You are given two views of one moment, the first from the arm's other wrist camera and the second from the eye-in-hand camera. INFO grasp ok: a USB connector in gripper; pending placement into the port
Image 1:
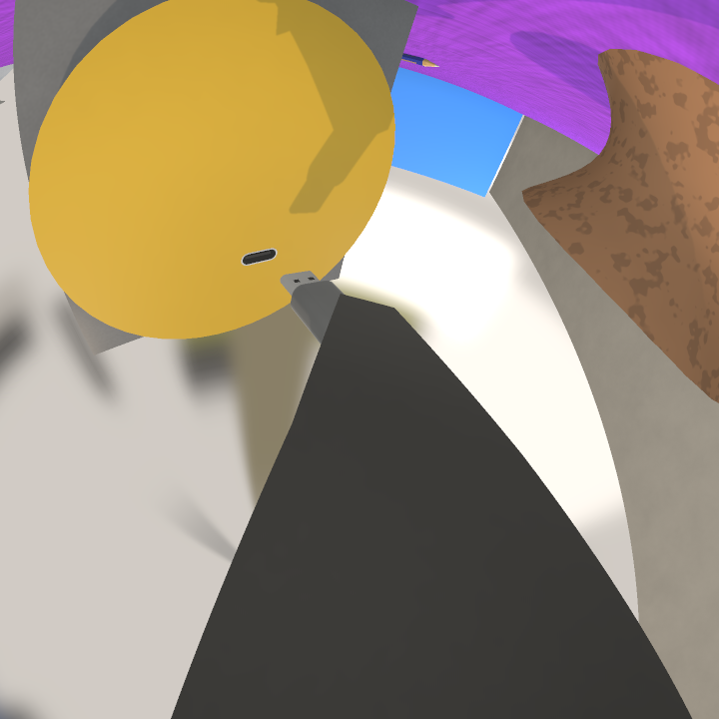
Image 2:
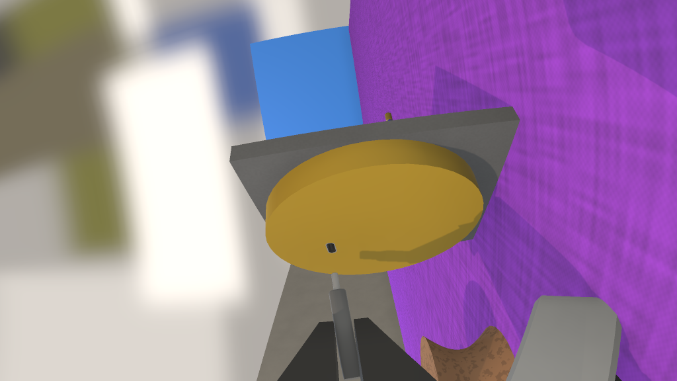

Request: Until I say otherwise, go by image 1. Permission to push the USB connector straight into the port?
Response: No. Tilt the USB connector's tail end 2° left and 3° away from the camera, pivoting on its tip. Twist it 5° counterclockwise, as seen from its tail end. Shift the USB connector 4 mm left and 3 mm toward the camera. Then slide it straight in.
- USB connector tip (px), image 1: (295, 276)
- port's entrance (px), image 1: (259, 256)
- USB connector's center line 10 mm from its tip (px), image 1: (318, 301)
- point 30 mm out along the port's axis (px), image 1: (323, 344)
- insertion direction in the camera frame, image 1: [-0.57, -0.71, 0.41]
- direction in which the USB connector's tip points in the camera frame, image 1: [-0.58, -0.67, 0.46]
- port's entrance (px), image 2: (331, 247)
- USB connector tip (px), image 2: (334, 276)
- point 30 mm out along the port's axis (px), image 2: (338, 324)
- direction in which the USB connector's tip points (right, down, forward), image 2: [-0.16, -0.80, 0.57]
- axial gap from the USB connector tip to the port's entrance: 10 mm
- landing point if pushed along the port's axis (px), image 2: (332, 253)
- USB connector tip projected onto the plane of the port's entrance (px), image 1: (277, 253)
